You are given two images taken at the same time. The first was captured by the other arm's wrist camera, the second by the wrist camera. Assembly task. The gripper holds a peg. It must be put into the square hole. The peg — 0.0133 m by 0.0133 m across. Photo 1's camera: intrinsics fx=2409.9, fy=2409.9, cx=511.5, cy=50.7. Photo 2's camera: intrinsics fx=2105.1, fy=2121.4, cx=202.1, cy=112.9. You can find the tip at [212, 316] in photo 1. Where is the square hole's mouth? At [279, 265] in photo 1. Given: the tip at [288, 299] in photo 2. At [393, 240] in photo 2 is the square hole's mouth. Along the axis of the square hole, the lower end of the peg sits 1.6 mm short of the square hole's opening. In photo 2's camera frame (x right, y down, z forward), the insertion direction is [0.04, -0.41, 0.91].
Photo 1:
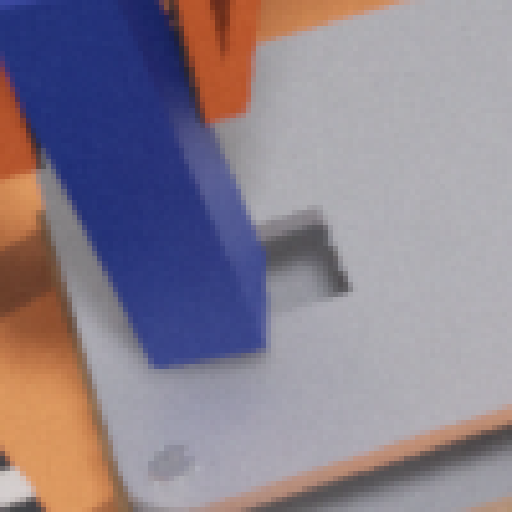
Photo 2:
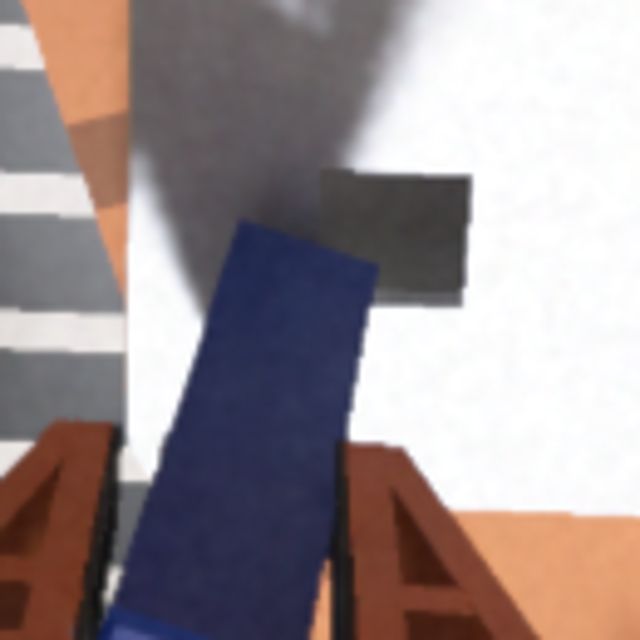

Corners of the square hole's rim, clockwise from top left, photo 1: [207, 239], [319, 205], [353, 291], [237, 327]
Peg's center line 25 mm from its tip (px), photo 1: [150, 178]
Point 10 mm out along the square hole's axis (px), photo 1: [268, 210]
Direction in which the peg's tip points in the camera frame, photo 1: [0.18, 0.67, 0.72]
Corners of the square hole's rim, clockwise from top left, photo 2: [320, 168], [475, 174], [464, 310], [314, 304]
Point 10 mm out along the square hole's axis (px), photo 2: [398, 295]
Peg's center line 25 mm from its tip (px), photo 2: [251, 442]
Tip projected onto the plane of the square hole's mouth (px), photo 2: [289, 291]
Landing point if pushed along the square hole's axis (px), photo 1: [214, 325]
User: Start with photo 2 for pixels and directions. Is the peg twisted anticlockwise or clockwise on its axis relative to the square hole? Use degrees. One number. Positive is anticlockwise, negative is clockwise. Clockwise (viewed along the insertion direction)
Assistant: -15
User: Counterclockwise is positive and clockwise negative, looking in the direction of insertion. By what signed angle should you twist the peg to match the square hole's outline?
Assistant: +15°
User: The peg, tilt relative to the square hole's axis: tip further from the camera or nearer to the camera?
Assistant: Further
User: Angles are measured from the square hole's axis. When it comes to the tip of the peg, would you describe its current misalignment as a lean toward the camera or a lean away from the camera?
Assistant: Away
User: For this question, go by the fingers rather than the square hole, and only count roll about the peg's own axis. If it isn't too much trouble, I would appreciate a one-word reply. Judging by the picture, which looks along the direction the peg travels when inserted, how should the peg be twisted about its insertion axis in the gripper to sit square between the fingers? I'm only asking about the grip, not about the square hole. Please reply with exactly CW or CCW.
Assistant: CCW
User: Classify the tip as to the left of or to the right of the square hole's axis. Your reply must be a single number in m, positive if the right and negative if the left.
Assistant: -0.010
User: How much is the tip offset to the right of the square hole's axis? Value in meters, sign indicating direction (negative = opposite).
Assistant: -0.010
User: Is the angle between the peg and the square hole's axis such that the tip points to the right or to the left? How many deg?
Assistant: 7 degrees right
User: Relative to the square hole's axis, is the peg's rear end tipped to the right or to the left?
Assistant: Left
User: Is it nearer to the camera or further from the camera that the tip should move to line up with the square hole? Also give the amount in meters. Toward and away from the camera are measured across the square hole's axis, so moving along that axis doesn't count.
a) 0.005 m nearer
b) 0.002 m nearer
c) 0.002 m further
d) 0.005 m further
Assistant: a
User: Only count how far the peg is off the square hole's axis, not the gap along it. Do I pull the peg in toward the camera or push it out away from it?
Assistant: Pull it in toward the camera, 5 mm.
